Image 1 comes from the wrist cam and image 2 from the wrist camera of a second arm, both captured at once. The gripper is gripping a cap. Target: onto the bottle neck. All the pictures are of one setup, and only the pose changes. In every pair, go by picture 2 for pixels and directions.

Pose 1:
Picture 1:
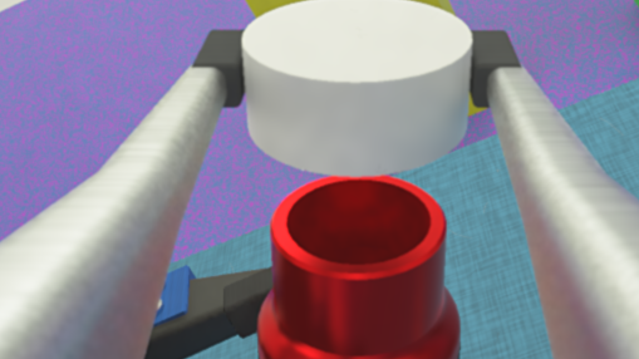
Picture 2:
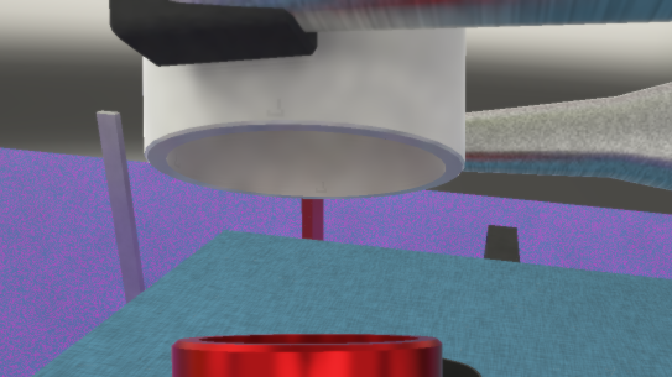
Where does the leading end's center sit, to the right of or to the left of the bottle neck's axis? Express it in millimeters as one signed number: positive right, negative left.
0.0
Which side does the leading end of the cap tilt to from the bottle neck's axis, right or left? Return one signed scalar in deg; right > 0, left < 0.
0
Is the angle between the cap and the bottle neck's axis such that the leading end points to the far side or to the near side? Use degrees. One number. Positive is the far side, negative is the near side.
0
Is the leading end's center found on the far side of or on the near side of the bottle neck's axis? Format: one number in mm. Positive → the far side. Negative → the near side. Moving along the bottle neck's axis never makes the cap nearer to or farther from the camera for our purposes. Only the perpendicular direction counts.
0.0
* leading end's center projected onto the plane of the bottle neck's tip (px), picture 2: (311, 338)
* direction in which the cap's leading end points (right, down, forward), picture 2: [0.00, 1.00, 0.04]

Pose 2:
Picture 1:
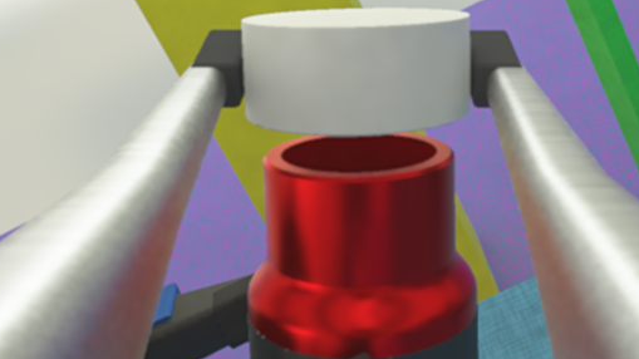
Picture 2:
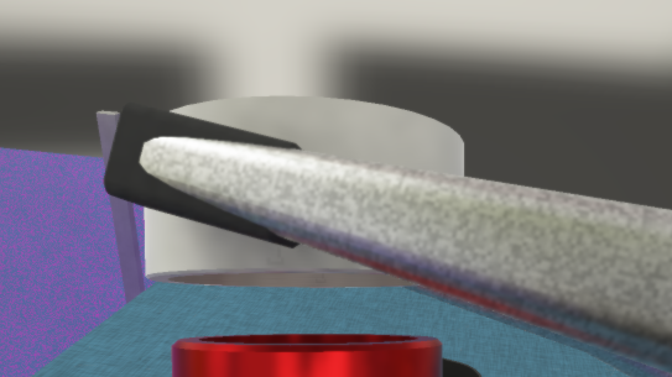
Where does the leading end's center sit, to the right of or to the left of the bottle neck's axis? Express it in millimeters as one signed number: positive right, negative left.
-0.1
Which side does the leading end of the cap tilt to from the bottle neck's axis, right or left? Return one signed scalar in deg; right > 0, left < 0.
0
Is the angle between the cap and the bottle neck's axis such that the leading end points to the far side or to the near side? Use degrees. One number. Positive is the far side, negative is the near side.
0
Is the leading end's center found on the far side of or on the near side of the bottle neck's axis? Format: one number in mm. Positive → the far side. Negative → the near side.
0.1
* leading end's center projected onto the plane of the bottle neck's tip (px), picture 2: (310, 338)
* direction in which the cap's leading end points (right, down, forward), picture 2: [0.00, 1.00, 0.04]

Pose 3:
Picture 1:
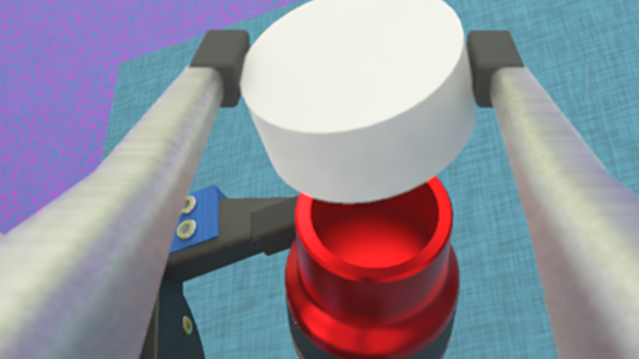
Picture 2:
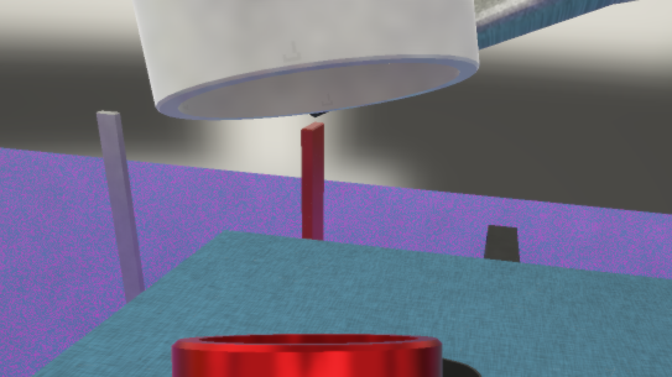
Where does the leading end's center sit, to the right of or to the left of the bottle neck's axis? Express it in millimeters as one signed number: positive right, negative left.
1.4
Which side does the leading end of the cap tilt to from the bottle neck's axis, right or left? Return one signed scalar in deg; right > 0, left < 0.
9
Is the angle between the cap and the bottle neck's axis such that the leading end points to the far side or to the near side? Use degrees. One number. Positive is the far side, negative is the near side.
12
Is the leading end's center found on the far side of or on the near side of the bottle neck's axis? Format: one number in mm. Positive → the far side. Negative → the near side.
-1.7
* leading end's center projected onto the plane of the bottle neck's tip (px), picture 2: (322, 338)
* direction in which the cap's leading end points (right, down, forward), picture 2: [0.13, 0.96, 0.25]
